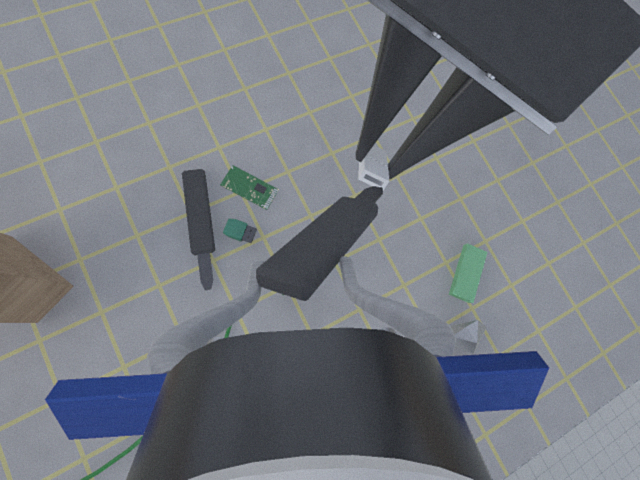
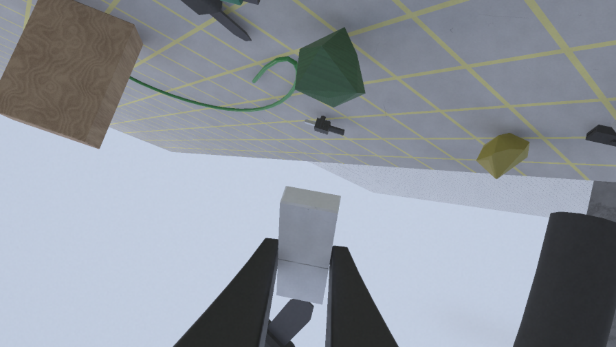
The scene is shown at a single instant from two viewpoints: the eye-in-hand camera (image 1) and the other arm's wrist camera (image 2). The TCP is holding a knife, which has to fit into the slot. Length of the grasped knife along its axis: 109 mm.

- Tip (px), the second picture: (308, 301)
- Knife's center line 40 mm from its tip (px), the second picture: (269, 343)
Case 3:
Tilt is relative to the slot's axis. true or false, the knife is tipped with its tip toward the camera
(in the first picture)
false
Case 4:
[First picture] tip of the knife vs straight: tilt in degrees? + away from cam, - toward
+11°
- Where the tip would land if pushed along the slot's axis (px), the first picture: (377, 182)
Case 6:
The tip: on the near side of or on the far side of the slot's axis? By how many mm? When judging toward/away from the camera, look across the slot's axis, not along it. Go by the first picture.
Far side, 2 mm
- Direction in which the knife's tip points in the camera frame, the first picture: [0.42, -0.41, 0.81]
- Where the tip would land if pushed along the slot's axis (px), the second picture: (309, 292)
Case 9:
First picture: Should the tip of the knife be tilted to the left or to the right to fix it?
The tip should be tilted to the left.
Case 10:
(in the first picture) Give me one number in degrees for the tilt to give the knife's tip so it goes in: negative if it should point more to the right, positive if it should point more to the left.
+18°
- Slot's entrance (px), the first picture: (373, 180)
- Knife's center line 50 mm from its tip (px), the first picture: (346, 219)
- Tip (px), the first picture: (378, 187)
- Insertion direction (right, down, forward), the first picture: [0.11, -0.59, 0.80]
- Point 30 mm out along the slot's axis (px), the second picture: (296, 333)
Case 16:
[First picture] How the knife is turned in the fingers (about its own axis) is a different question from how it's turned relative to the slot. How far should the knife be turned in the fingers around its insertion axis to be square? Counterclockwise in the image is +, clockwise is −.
4°
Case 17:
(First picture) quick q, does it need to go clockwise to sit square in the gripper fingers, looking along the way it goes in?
no
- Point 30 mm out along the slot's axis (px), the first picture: (374, 206)
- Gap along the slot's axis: 6 mm
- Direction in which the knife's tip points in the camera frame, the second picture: [0.41, -0.65, -0.64]
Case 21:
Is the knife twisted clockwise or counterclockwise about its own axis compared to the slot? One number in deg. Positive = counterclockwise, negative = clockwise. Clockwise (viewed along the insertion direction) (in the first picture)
+25
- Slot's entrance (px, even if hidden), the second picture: (301, 291)
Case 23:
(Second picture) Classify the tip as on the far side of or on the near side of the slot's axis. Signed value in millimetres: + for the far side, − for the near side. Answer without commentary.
0
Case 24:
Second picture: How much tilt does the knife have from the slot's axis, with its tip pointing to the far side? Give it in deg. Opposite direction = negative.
-2
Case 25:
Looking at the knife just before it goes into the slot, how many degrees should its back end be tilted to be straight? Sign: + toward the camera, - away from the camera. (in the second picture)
+2°
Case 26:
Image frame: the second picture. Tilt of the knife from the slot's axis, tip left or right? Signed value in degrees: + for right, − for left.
+21
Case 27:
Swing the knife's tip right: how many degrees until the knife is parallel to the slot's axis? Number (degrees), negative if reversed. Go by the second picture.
-21
